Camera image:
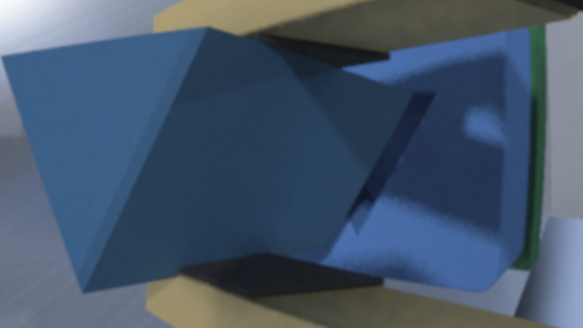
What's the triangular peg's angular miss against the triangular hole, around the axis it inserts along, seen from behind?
2 degrees counterclockwise

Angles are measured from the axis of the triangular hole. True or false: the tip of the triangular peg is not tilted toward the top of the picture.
True

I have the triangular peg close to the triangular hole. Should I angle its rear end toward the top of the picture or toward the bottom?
Bottom

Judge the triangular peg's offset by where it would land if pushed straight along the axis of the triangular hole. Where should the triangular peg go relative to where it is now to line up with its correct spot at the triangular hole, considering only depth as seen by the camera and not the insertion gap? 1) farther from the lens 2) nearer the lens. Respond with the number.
1

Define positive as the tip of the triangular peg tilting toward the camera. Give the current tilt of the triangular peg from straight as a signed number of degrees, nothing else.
-3
